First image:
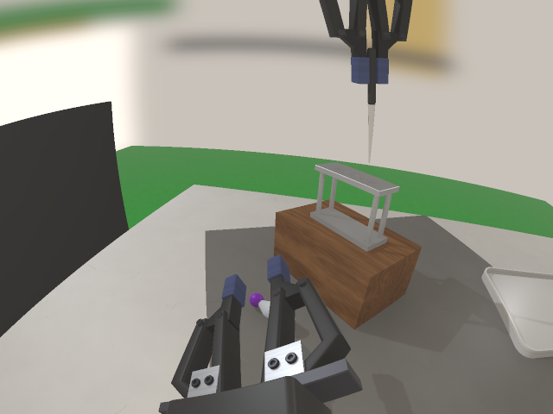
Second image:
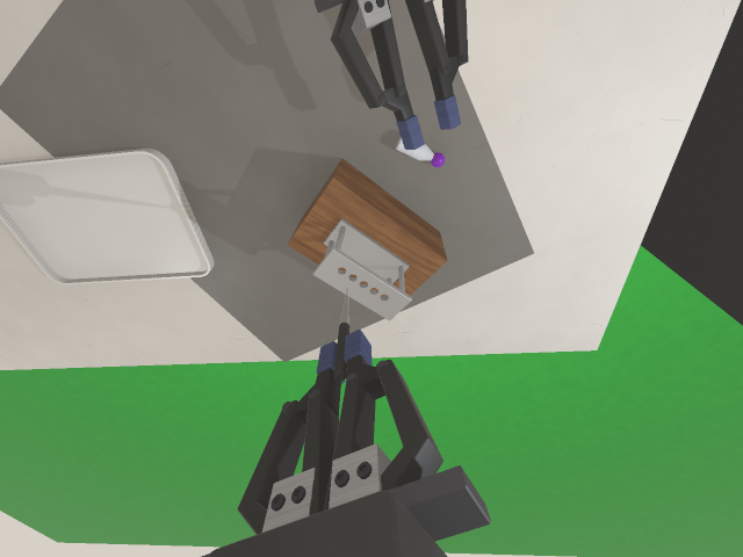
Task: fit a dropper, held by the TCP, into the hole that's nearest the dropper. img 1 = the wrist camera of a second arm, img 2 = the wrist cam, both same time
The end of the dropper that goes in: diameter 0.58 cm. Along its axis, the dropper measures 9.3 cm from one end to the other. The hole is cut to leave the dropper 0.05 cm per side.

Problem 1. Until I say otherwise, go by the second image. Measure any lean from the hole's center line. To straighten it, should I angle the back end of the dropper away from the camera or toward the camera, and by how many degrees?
Away from the camera, 10 degrees
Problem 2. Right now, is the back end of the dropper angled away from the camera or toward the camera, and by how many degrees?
Toward the camera, 10 degrees
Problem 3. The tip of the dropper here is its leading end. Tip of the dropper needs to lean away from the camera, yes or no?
No
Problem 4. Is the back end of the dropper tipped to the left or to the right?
right
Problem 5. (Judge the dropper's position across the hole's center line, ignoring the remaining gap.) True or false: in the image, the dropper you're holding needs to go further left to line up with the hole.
False
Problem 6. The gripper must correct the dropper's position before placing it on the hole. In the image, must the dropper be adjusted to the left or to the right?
To the right
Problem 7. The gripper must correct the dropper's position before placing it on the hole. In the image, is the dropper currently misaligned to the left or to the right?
To the left
